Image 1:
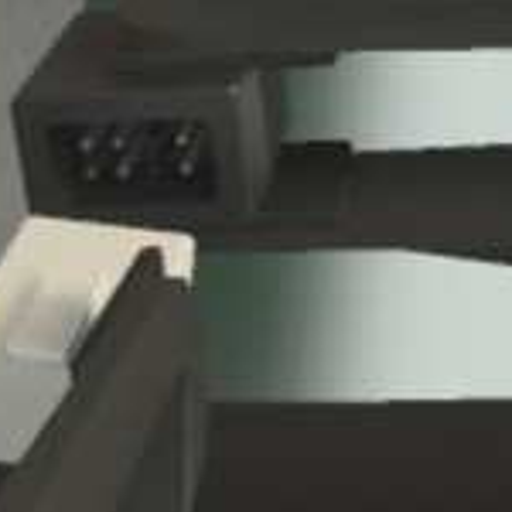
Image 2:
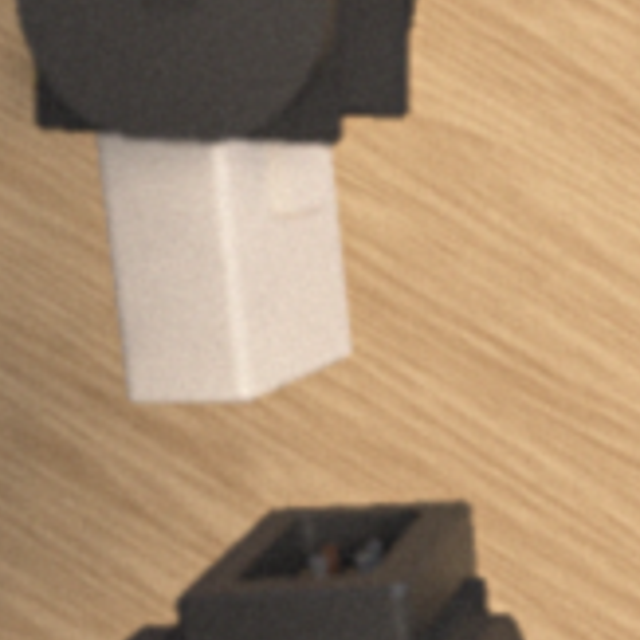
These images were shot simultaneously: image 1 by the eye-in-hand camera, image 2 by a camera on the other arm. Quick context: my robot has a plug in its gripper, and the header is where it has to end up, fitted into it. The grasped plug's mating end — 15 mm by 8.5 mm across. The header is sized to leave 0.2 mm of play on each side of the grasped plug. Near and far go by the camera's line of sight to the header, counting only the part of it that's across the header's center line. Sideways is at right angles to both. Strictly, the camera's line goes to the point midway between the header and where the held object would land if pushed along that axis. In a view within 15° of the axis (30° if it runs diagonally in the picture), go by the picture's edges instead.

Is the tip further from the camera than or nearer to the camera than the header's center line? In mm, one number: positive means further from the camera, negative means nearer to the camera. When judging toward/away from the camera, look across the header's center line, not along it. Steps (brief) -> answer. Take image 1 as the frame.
Image 1: tip at (107, 266), header at (132, 163)
Image 2: tip at (245, 378), header at (333, 544)
Let g be the gap along the axis, d the offset away from image 1's camera, and s the offset to the right in image 1
s ≈ 2.3 mm
In image 1 it looks 9.1 mm out along the axis: 0.47 g + 0.88 d - 0.01 s = 9.1
In image 2 it looks 11.7 mm out along the axis: 0.96 g + 0.2 d - 0.18 s = 11.7
Solving: g = 11.8 mm, d = 4.1 mm
So: 4.1
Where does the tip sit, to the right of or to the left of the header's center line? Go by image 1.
right
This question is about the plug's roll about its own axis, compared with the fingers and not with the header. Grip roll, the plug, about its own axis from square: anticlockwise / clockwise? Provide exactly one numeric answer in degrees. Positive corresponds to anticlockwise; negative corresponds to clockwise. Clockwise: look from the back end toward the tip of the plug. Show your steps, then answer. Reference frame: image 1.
Across its tip, its midline runs from (21, 255) to (191, 276)
Square in the fingers, that would run from (22, 270) to (191, 261)
So it's rolled about 12° clockwise
So: -12
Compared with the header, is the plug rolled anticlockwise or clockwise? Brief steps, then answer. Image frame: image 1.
Across its tip, its midline runs from (21, 255) to (191, 276)
Matched to the header, that would run from (22, 270) to (191, 261)
So it's rolled about 12° clockwise
So: clockwise
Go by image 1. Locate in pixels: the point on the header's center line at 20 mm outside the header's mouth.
(78, 262)
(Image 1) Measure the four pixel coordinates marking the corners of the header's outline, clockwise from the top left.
(42, 125), (208, 116), (220, 201), (57, 210)
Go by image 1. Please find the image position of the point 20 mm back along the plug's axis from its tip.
(46, 385)
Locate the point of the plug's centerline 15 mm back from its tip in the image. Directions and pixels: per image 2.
(220, 155)
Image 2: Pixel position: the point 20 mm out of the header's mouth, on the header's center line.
(304, 254)
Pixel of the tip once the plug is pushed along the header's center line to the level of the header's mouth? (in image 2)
(263, 546)
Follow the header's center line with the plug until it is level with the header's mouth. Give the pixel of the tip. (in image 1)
(136, 208)
